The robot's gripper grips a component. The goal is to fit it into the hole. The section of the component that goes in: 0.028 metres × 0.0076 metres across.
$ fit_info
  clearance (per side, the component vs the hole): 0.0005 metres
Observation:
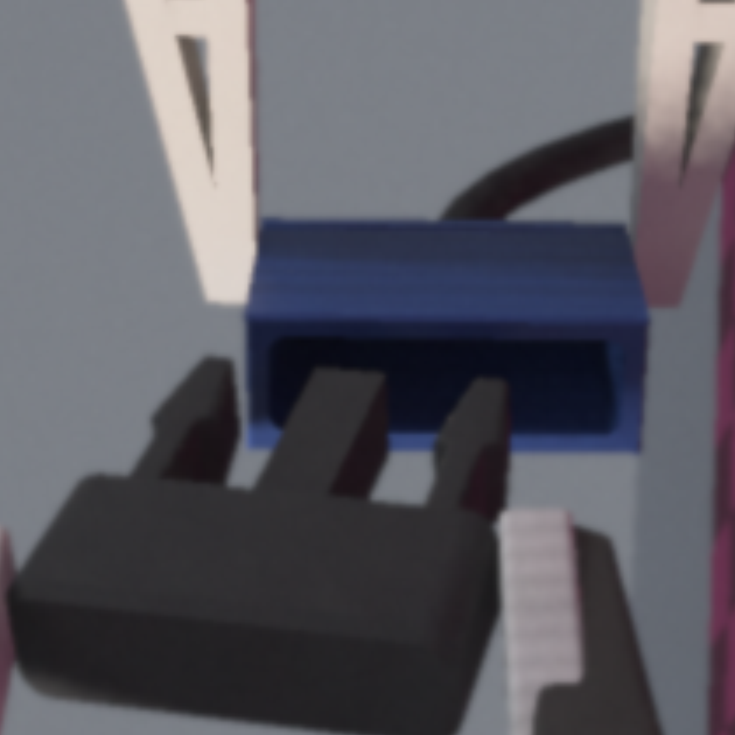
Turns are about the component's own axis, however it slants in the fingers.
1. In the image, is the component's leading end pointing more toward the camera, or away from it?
away

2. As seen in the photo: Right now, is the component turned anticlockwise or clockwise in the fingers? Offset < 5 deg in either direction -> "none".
none

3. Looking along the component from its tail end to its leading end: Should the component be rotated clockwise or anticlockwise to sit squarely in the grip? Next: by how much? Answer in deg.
clockwise, 1 deg
